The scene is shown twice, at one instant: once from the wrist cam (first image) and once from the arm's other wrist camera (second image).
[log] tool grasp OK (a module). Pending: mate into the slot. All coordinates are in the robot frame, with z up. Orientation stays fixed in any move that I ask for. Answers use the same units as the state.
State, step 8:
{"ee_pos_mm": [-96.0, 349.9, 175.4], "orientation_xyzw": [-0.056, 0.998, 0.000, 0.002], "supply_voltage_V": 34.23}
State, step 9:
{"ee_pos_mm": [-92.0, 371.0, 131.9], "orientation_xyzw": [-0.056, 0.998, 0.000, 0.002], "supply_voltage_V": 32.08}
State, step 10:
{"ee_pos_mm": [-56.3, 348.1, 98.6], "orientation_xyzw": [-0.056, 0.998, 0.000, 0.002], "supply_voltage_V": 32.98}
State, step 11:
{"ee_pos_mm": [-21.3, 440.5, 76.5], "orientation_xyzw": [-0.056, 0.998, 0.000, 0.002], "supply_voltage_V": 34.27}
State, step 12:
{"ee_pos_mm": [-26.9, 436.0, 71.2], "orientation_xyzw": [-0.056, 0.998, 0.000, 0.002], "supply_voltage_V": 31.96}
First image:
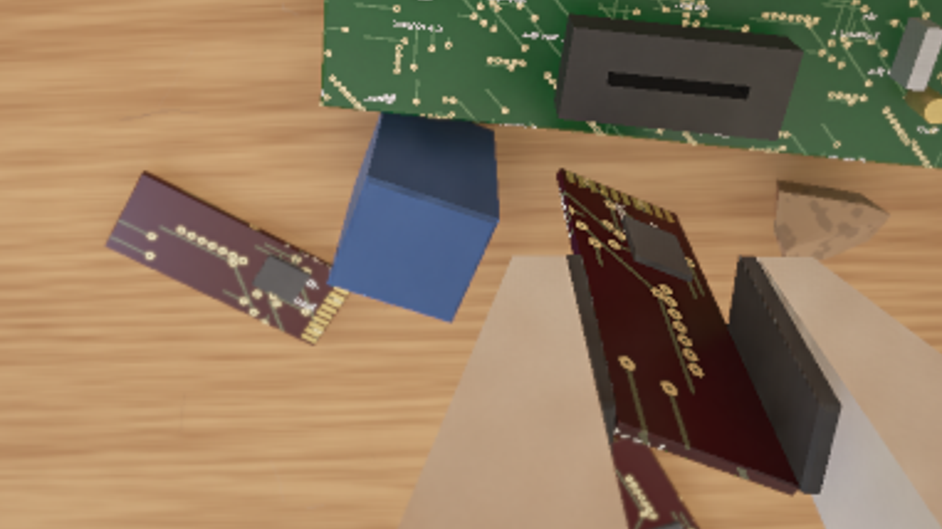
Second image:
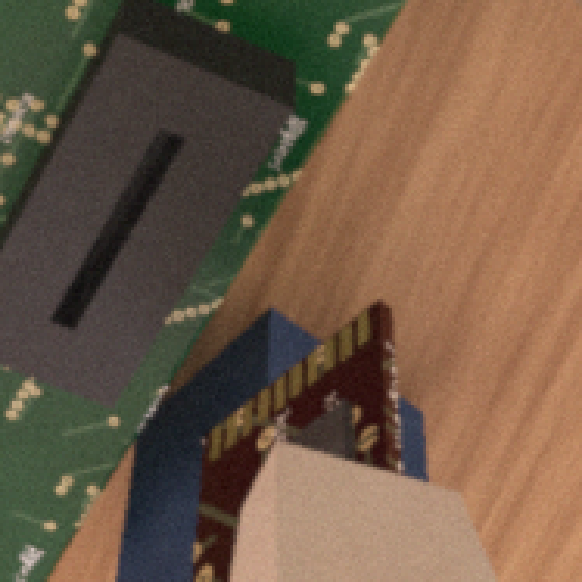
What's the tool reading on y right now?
436.0 mm
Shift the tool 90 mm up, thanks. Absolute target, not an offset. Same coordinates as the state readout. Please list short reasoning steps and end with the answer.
Now at [-26.9, 436.0, 71.2]
Move by [0.0, 0.0, 90.0]
x: -26.9 + 0.0 = -26.9
y: 436.0 + 0.0 = 436.0
z: 71.2 + 90.0 = 161.2
Answer: [-26.9, 436.0, 161.2]
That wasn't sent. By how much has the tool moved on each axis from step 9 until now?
[65.1, 65.0, -60.7]
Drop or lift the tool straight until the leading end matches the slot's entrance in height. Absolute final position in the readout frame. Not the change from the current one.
[-26.9, 436.0, 70.7]
